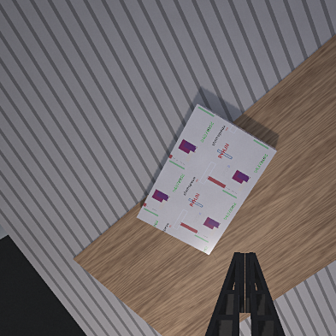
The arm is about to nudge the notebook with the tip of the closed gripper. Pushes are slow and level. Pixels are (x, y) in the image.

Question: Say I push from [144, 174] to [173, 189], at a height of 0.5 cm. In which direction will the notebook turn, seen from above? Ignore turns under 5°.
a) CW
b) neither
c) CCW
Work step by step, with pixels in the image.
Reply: In the image, it goes mostly right.
The center of mass is at [204, 183].
The push's line passes below the center of mass.
Pushing right, below the center of mass, turns it counterclockwise.
Answer: c
